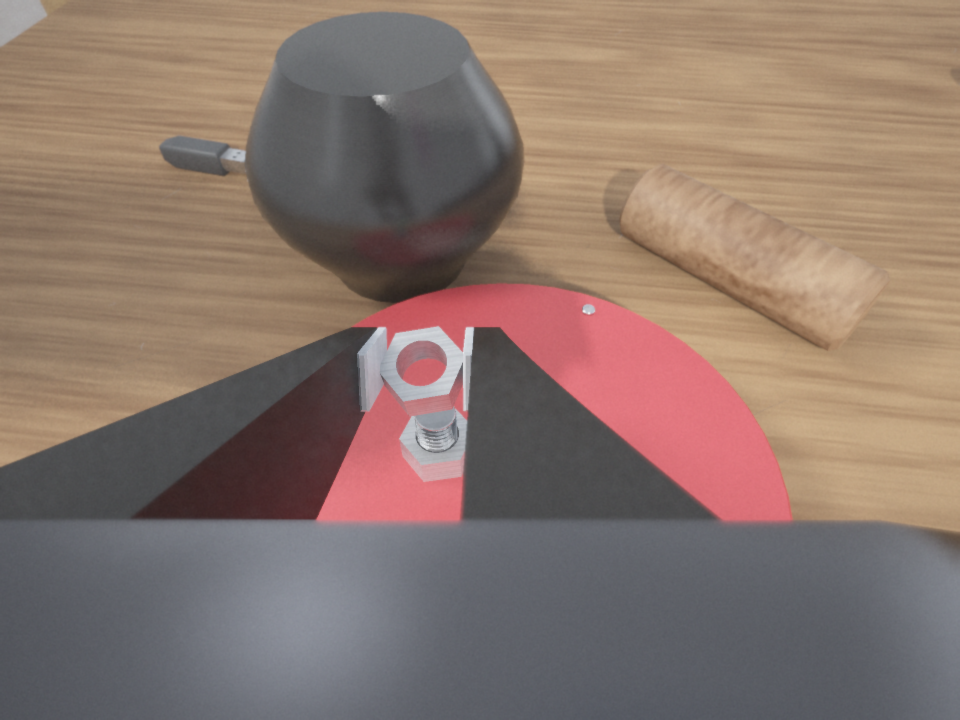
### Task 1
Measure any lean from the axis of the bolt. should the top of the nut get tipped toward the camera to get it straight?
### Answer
no
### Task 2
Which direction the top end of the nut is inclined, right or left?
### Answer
It is inclined to the left.
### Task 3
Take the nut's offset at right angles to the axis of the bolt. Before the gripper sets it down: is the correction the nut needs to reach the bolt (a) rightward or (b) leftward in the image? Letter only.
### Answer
a
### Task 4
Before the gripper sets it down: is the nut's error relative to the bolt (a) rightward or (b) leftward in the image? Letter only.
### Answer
b
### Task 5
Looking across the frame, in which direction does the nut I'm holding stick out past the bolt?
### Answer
To the left.
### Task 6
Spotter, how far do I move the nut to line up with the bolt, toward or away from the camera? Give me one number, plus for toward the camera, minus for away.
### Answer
+1.7 mm
